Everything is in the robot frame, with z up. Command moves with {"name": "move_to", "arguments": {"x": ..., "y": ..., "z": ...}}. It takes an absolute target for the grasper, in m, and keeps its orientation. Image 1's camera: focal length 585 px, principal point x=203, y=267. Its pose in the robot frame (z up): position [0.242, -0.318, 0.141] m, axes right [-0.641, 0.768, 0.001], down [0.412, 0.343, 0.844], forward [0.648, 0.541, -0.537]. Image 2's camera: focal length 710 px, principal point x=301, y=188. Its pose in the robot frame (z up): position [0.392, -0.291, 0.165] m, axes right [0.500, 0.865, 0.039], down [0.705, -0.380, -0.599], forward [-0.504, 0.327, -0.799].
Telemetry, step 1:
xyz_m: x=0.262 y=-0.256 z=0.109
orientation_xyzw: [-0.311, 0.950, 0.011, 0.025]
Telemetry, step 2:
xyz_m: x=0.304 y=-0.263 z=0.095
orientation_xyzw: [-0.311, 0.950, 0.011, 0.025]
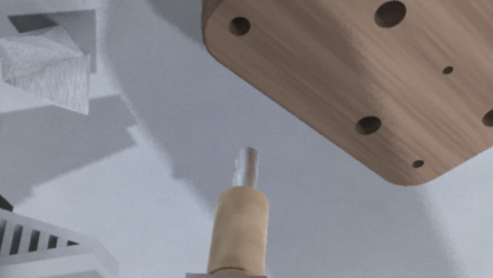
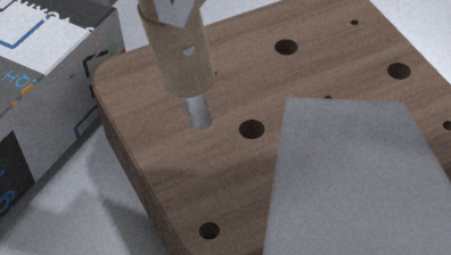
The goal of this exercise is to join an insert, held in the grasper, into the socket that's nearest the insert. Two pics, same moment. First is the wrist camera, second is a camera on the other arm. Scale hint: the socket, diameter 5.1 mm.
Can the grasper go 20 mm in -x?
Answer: {"name": "move_to", "arguments": {"x": 0.284, "y": -0.263, "z": 0.095}}
